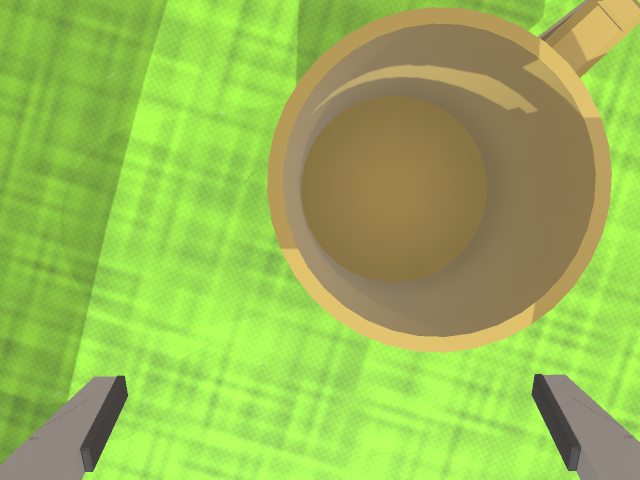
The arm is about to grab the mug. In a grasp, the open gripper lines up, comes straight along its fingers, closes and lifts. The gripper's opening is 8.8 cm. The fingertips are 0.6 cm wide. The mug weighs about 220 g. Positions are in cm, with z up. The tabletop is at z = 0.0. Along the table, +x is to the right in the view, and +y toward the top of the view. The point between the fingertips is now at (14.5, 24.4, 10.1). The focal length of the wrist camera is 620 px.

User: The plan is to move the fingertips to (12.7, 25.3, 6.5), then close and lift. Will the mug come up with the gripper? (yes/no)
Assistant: no

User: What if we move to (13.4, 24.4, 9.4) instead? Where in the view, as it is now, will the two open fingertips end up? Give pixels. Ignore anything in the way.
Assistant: (90, 375) and (474, 374)

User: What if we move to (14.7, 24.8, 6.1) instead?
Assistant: (180, 326) and (492, 325)

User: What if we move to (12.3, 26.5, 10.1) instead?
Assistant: (24, 287) and (432, 285)

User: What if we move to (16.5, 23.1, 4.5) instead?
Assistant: (251, 371) and (536, 370)
